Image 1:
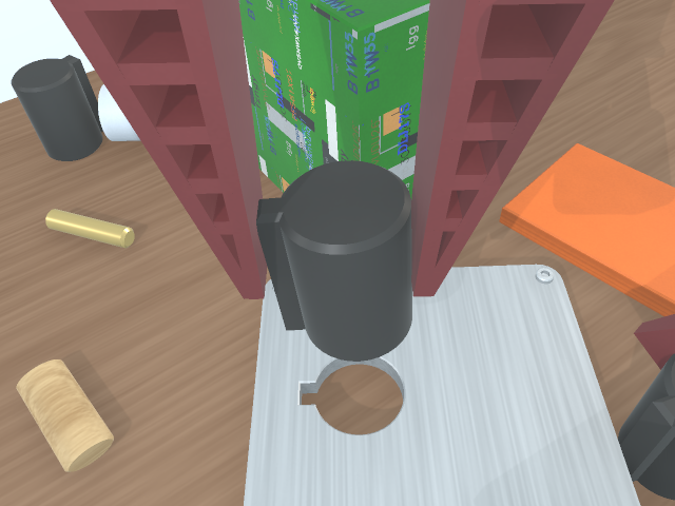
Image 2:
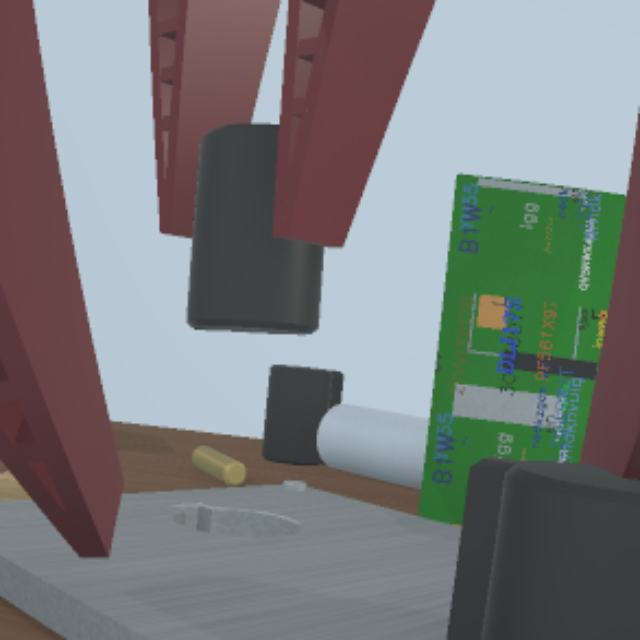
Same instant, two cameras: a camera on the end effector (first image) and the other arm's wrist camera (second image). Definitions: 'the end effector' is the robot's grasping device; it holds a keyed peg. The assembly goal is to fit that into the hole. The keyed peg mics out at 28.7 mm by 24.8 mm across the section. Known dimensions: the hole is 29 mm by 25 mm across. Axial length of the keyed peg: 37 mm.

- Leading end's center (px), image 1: (358, 317)
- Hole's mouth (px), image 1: (358, 391)
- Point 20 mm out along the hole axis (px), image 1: (357, 352)
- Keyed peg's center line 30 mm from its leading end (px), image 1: (346, 225)
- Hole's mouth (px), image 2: (237, 521)
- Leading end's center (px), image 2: (252, 330)
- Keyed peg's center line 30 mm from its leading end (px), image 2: (263, 173)
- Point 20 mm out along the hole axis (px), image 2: (246, 418)
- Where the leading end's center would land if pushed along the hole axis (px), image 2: (234, 522)
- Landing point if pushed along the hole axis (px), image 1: (360, 395)
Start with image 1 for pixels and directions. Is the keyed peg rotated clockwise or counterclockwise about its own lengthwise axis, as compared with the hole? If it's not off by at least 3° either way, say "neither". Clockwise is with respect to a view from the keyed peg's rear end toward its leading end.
neither
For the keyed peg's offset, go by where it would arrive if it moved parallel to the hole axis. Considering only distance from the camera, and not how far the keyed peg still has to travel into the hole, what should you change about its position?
Move it farther from the camera
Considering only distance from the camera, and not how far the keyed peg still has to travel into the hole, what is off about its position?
It is too close to the camera
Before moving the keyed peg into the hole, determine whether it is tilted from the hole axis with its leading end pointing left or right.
Right
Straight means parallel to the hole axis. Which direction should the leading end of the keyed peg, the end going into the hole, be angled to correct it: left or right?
left
